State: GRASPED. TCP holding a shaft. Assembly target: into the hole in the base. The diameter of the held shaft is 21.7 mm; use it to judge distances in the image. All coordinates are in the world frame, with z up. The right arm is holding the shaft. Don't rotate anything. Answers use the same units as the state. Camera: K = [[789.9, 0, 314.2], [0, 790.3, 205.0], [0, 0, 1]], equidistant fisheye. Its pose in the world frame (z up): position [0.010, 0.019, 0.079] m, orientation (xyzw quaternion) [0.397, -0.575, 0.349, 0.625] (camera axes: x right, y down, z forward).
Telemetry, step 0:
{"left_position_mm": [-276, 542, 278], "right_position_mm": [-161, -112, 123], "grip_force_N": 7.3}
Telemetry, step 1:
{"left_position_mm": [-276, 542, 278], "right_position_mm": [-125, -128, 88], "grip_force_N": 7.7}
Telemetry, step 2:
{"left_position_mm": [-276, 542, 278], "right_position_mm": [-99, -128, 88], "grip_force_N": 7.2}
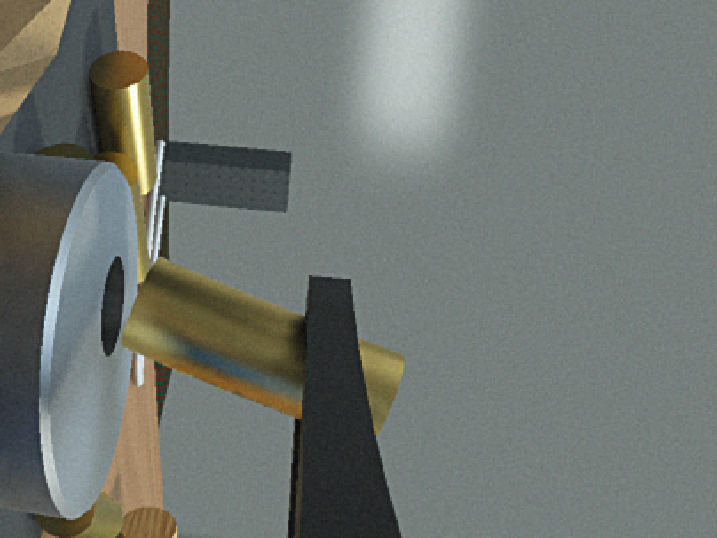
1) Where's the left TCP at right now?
[-276, 542, 278]
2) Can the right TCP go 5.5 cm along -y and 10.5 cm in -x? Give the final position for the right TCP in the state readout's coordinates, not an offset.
[-204, -183, 88]
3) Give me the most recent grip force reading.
7.2 N
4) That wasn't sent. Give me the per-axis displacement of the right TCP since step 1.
[26, 0, 0]
